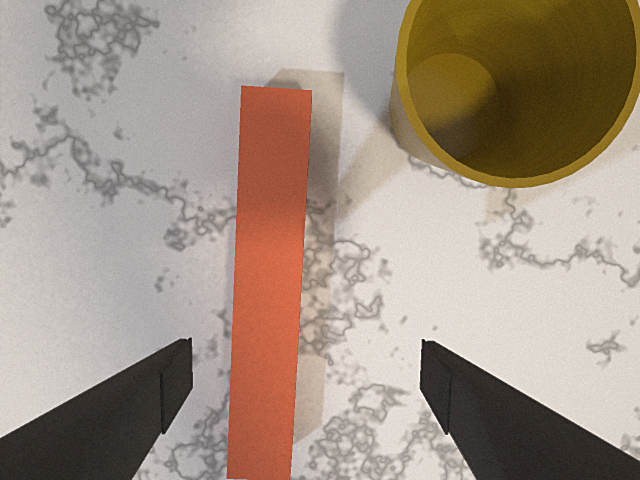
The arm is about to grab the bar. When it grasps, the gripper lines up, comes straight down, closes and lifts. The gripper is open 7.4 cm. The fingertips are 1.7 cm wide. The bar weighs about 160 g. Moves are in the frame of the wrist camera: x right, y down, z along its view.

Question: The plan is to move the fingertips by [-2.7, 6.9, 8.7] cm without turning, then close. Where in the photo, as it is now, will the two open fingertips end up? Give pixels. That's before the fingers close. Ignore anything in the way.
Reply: [192, 442] and [330, 442]

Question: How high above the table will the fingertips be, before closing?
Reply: 1.4 cm

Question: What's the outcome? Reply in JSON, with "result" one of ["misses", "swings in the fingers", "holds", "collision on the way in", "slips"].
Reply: {"result": "holds"}

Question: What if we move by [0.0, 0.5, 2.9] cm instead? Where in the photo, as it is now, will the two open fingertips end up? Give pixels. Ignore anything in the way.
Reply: [215, 351] and [402, 352]

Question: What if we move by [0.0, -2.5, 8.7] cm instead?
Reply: [243, 266] and [380, 268]

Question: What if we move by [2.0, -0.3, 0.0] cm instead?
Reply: [255, 352] and [482, 353]

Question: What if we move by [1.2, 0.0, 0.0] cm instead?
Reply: [230, 362] and [457, 363]
